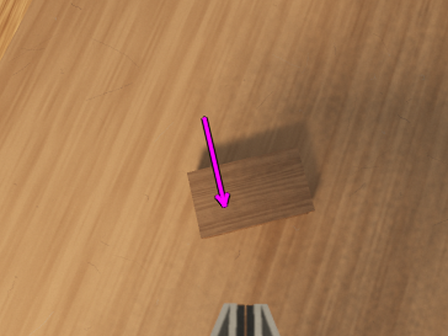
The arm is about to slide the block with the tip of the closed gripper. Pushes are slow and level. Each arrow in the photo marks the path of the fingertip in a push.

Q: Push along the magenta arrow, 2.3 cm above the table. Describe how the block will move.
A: It slides, and turns counterclockwise by about 50° (seen from above).

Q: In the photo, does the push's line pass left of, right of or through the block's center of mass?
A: Left of it

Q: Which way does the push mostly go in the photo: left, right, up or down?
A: down

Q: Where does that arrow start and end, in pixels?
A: From (204, 118) to (224, 205)
